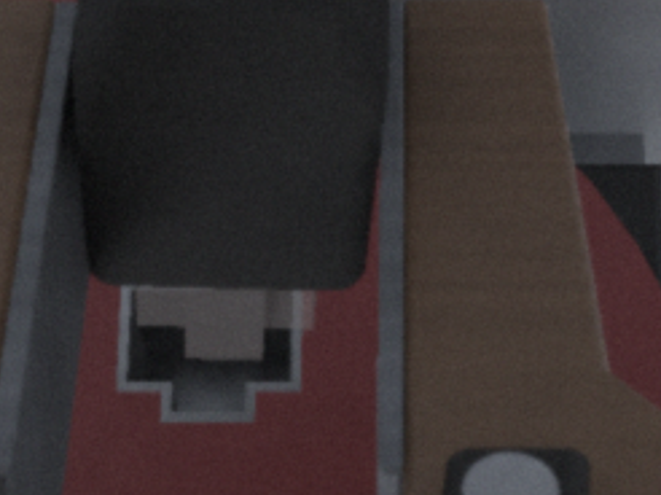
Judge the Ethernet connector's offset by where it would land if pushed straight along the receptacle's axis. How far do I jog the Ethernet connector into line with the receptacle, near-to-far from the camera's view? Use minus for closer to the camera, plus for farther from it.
+3 mm
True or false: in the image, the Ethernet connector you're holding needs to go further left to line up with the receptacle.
True
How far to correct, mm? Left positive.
2 mm
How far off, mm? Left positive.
-2 mm
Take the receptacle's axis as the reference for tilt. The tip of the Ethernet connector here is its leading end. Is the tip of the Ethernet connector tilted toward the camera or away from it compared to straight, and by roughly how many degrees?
Toward the camera, 4.0°
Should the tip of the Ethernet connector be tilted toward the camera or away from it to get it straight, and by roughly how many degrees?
Away from the camera, 4.0°
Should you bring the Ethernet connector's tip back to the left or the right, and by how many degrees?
The right, 4.3°
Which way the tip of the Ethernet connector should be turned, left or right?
It should be turned to the right.
